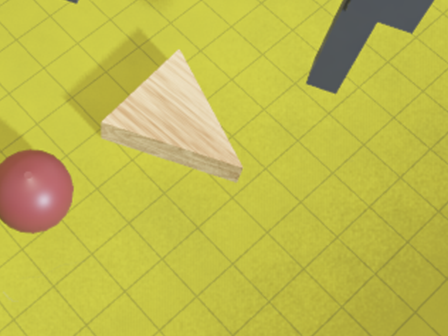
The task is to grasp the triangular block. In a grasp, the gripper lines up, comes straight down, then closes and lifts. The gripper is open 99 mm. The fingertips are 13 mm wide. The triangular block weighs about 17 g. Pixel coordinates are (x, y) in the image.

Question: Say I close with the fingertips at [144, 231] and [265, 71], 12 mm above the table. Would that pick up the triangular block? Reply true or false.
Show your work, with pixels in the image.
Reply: Way in: clear.
The fingers overlap it by 6 mm from their tips.
Width at the pads: 21 mm
Once gripped, the pads press on it about 25° from head-on.
Weight: about 17 g
Center of mass: [172, 119], 21 mm horizontally from the middle of where it's gripped
The pads can hold that.
Answer: true
